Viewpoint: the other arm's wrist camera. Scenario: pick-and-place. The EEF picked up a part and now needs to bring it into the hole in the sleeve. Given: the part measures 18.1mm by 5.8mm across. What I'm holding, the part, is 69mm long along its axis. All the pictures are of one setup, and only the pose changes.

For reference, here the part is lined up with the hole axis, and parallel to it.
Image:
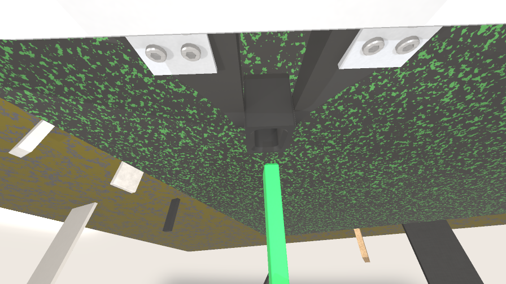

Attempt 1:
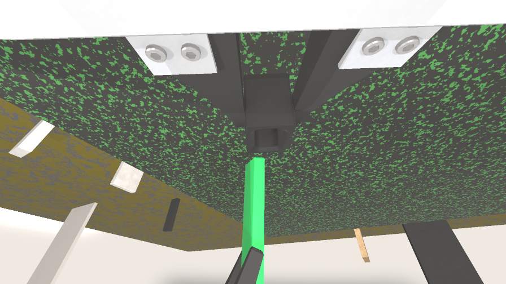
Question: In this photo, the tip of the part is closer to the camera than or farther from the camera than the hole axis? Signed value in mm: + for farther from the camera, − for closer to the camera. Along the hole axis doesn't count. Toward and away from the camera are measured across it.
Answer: 19.0

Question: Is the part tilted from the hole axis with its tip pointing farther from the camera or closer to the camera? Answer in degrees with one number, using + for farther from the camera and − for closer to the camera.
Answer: -0.6

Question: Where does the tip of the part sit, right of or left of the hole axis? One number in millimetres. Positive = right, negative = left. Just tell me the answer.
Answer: -7.5
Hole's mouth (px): [267, 141]

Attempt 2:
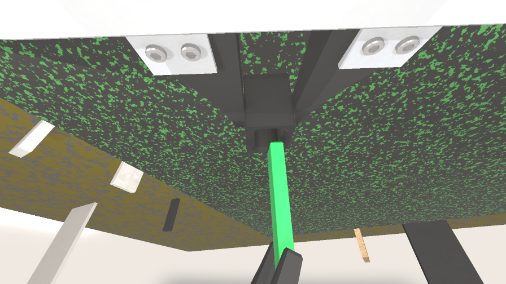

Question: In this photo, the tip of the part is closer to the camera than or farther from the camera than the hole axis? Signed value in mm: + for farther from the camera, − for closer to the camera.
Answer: 3.0

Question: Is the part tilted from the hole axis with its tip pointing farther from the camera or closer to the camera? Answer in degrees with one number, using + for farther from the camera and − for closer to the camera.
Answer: 0.0

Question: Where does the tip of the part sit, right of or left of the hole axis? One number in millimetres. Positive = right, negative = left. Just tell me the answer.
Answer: 2.9
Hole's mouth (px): [267, 141]

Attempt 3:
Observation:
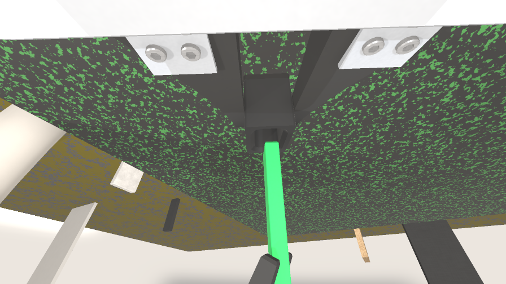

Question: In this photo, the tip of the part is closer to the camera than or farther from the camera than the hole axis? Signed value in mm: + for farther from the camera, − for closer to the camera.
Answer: -1.9

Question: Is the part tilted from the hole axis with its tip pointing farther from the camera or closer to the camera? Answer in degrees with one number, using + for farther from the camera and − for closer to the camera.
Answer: 0.0

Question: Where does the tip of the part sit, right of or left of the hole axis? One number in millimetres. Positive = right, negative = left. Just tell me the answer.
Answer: 0.8
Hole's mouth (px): [267, 141]
